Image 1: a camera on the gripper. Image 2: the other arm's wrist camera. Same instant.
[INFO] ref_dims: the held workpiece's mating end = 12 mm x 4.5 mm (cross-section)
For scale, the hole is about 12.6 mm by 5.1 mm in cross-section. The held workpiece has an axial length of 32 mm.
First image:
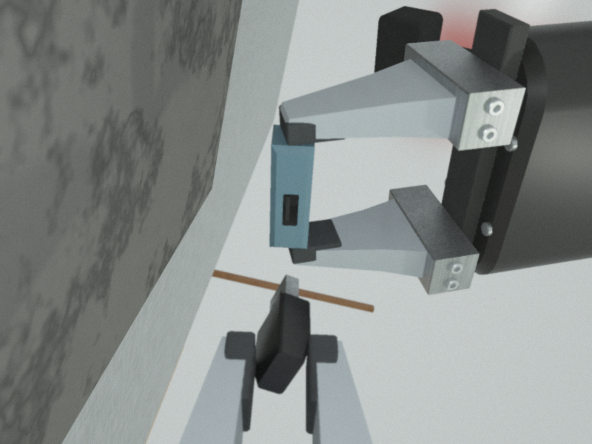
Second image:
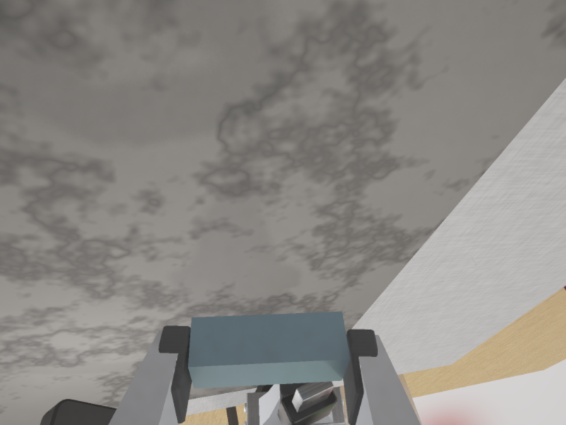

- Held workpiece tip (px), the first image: (284, 289)
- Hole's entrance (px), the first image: (290, 210)
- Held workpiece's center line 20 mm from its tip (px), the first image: (282, 338)
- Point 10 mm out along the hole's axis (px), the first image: (289, 228)
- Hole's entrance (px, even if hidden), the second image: (276, 363)
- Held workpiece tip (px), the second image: (315, 387)
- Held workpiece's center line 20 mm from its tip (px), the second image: (306, 407)
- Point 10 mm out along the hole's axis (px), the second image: (275, 376)
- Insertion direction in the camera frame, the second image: [0.05, -0.66, -0.75]
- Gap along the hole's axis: 23 mm
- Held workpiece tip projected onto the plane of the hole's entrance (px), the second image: (323, 358)
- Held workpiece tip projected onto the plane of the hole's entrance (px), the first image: (286, 242)

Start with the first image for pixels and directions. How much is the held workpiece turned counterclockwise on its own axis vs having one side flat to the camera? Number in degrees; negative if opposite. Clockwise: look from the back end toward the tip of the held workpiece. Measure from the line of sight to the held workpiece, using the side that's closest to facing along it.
-22

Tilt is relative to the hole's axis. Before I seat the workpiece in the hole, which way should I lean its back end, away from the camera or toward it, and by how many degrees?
Away from the camera, by 4 degrees.

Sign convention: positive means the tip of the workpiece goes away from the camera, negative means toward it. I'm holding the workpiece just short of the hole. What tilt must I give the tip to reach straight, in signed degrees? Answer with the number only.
-4

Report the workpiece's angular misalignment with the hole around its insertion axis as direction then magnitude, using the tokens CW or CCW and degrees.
CW 22

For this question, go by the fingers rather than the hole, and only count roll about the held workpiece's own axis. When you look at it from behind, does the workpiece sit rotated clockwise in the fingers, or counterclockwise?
clockwise

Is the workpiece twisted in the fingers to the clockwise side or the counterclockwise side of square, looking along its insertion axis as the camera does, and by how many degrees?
the clockwise side, 22 degrees

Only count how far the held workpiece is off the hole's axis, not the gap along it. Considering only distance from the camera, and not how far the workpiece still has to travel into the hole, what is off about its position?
It is too far from the camera

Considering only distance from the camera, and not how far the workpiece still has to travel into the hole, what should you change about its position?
Move it closer to the camera

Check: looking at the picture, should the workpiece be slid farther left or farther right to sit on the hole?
Farther right

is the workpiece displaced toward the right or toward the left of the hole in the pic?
toward the left

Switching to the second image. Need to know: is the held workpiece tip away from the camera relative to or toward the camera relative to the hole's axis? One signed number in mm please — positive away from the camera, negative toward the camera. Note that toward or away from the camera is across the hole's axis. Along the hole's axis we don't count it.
+5

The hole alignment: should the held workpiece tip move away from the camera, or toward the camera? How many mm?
5 mm toward
